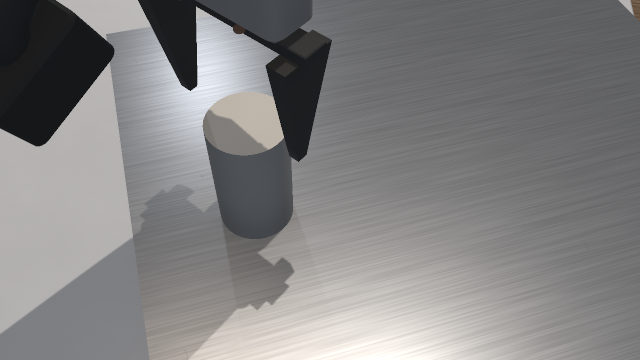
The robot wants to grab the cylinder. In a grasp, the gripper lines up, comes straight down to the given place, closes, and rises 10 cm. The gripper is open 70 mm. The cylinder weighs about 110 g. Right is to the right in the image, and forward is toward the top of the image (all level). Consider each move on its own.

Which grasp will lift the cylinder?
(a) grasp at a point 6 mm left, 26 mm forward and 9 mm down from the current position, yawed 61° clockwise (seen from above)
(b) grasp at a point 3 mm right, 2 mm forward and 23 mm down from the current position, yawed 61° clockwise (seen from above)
(b)

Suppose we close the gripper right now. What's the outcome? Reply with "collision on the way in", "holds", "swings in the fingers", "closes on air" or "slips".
closes on air

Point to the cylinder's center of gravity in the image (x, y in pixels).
(252, 169)

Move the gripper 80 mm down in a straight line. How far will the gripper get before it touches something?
About 69 mm

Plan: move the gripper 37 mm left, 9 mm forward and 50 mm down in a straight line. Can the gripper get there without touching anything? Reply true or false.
false

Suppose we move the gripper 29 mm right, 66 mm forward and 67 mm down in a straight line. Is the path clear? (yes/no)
yes

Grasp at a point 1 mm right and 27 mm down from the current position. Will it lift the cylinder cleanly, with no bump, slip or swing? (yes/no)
yes

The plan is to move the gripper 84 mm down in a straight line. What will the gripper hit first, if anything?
The cylinder

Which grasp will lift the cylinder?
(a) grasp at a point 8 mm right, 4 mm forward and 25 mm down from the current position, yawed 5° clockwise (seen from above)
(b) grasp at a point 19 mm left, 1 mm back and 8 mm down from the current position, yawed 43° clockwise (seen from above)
(a)
